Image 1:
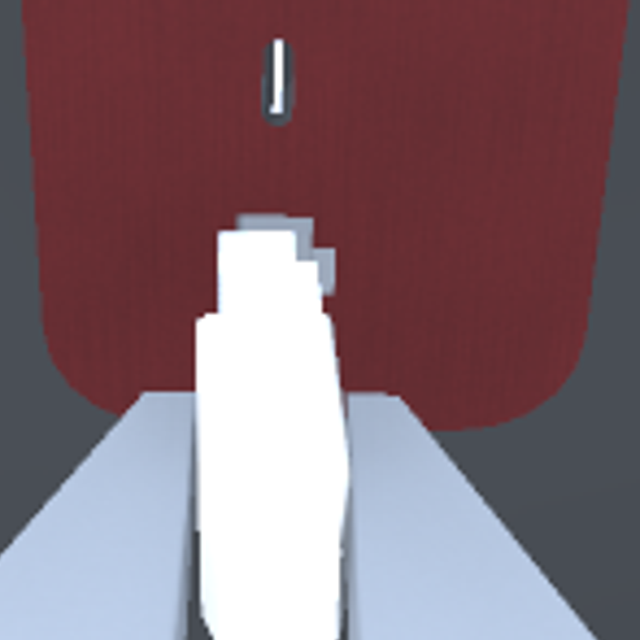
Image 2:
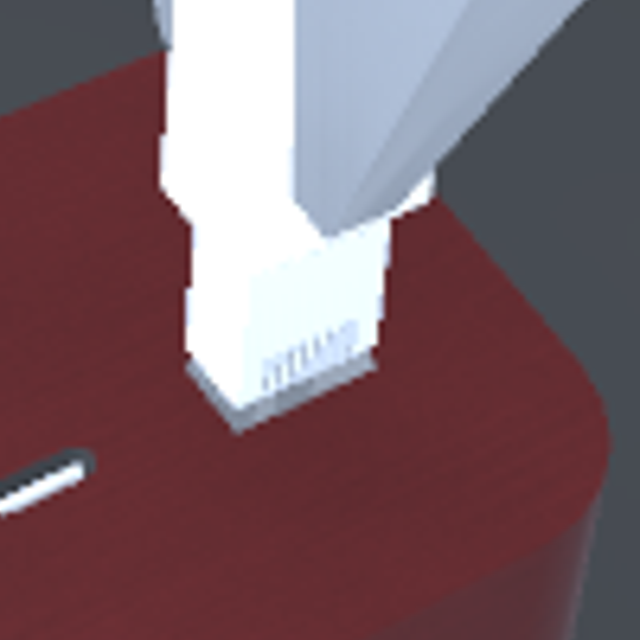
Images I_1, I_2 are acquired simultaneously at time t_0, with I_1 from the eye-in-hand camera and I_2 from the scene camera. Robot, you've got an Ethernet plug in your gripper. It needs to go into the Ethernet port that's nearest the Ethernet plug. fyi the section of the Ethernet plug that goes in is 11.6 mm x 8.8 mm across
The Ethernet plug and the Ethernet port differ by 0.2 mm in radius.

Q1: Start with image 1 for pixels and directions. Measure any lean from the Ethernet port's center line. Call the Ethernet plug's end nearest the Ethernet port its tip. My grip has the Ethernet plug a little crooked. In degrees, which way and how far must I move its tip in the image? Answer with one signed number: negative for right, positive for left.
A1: -4°
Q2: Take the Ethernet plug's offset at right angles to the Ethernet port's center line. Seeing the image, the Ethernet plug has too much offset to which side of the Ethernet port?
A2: The left
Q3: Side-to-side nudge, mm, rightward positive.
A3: 2 mm
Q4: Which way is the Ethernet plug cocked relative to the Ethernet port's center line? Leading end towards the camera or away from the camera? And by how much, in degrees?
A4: towards, 1°
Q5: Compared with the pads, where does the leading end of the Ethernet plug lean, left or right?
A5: left
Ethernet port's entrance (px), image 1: [274, 270]
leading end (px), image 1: [254, 282]
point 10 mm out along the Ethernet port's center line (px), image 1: [273, 332]
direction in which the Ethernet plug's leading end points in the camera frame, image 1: [-0.07, -0.57, 0.82]
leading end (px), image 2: [280, 348]
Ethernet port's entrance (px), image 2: [281, 365]
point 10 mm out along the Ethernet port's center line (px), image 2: [294, 271]
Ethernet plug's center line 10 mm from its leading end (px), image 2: [291, 245]
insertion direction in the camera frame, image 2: [-0.13, 0.80, 0.59]
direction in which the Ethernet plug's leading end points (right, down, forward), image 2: [-0.11, 0.84, 0.53]
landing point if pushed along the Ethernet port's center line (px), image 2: [274, 392]
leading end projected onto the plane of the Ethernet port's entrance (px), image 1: [255, 254]
